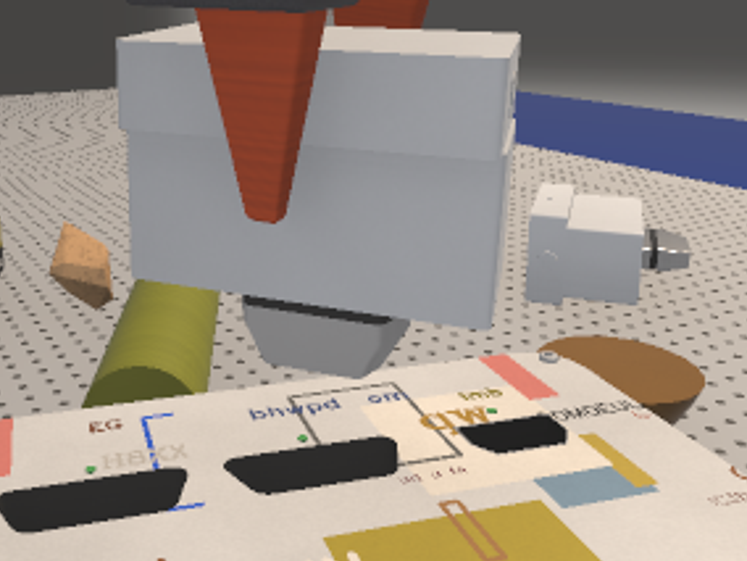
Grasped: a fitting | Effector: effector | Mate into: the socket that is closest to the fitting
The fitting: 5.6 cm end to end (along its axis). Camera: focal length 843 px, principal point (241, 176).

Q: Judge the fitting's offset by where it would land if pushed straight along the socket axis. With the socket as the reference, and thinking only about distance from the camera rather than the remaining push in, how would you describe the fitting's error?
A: Closer to the camera than the target

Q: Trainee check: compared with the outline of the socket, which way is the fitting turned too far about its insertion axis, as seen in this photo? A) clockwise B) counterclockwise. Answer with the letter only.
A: A

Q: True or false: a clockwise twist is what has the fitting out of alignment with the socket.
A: True

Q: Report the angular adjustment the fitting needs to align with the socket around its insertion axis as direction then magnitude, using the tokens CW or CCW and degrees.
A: CCW 34

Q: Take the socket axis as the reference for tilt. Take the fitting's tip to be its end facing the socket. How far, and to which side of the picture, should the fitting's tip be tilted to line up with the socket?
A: 2° to the right

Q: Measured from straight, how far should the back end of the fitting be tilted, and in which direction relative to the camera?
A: 3°, away from the camera

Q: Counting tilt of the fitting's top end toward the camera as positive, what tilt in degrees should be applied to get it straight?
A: -3°
